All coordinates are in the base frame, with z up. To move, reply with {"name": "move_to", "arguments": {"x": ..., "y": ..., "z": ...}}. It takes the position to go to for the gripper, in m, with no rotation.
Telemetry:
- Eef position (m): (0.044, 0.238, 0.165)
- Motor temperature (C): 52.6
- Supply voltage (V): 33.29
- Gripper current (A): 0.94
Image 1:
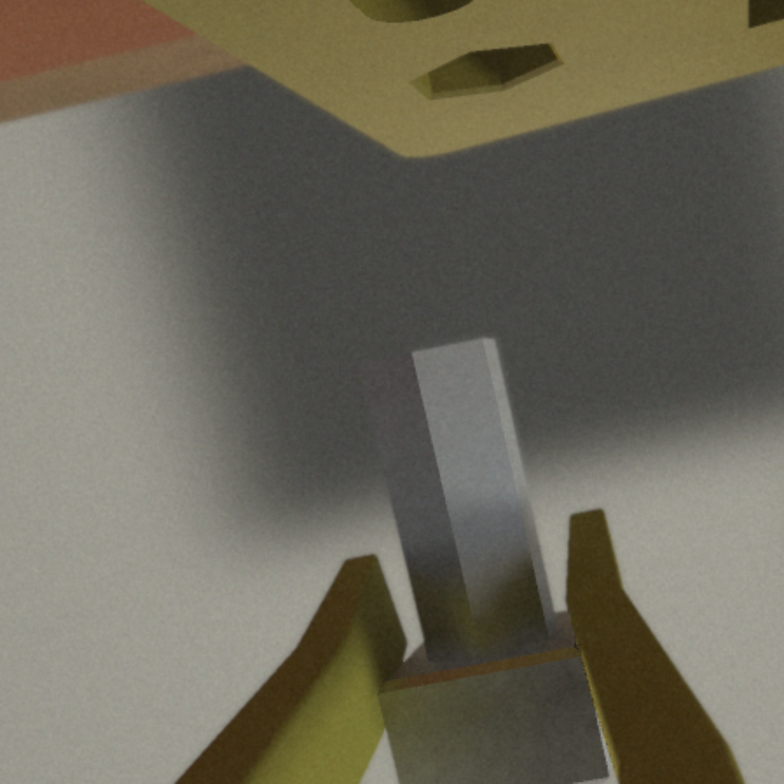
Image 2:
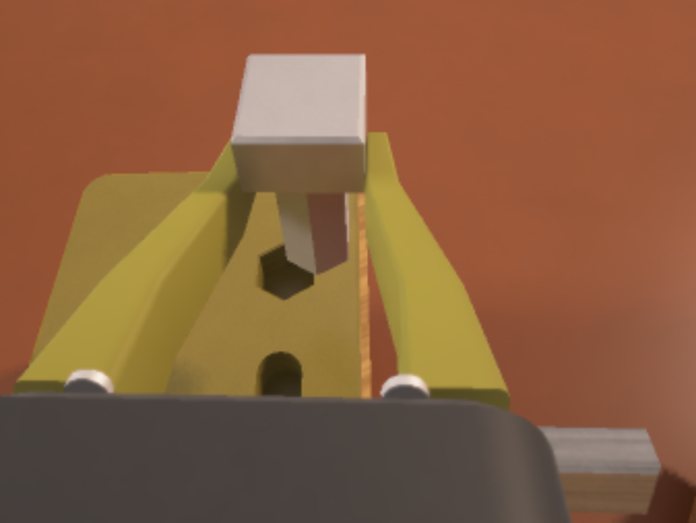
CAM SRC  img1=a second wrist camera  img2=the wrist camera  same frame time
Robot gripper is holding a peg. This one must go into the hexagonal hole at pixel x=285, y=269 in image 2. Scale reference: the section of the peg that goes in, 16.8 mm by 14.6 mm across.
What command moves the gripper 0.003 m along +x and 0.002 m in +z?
{"name": "move_to", "arguments": {"x": 0.047, "y": 0.238, "z": 0.167}}

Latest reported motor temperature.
52.6 C
